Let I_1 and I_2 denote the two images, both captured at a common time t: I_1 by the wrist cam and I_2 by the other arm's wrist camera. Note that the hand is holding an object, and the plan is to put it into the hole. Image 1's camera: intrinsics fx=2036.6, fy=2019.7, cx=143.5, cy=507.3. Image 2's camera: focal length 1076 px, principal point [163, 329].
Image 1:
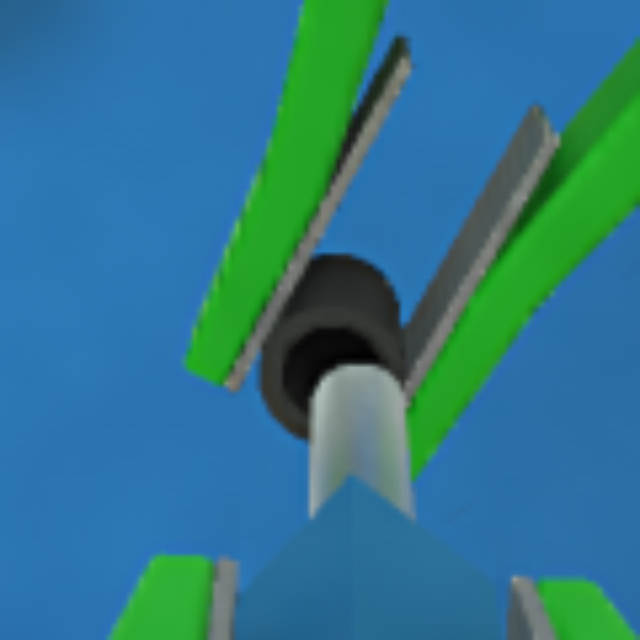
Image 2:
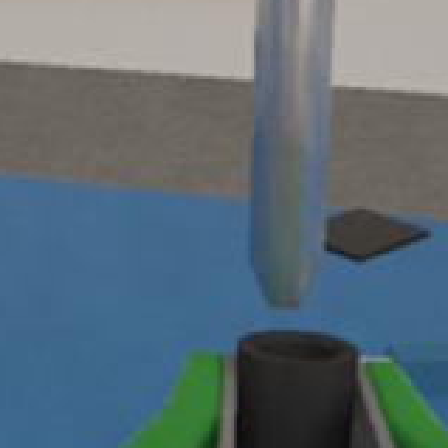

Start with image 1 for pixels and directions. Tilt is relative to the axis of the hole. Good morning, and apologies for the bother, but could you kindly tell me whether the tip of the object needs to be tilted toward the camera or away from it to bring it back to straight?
Away
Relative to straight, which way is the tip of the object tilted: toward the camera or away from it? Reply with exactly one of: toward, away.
toward
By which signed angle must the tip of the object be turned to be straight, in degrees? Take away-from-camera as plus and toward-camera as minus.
+3°
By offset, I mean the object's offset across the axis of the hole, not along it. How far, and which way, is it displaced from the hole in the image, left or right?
2.7 mm right
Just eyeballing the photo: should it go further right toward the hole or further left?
It should go further left.
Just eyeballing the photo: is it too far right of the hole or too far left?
It's too far right.
